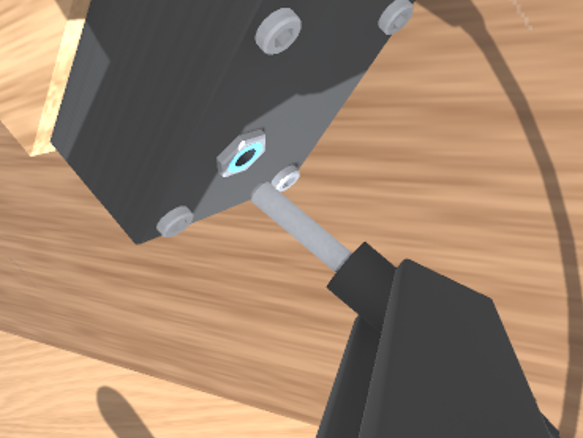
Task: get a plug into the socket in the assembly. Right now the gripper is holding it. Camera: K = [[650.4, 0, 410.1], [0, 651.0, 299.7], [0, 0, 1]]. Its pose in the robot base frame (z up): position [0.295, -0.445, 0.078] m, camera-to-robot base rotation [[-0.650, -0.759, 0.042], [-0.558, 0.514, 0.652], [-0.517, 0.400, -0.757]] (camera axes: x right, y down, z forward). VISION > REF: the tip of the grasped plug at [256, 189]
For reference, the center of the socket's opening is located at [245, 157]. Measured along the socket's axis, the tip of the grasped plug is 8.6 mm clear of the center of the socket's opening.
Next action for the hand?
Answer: Tilt the plug's tail end 9.4° left and 3.3° to the near side, pivoting on its tip. Move the plug 1.9 mm right and 9.5 mm to the far side. Then push it straight in.

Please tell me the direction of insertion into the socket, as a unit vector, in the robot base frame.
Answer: [1.00, 0.00, 0.00]

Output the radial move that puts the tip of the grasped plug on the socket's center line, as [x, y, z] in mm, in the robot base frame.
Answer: [0.0, 5.3, -8.2]

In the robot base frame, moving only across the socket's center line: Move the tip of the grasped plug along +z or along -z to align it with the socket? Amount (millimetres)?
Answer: -z, 8.2 mm
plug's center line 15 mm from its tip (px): [331, 252]
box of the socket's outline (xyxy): [235, 148, 255, 166]
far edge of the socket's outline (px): [248, 161]
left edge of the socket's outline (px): [235, 165]
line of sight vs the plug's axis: 75.2°
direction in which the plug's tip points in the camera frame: [-0.76, -0.65, -0.02]
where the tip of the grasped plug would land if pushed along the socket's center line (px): [221, 147]
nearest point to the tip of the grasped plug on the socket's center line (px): [277, 195]
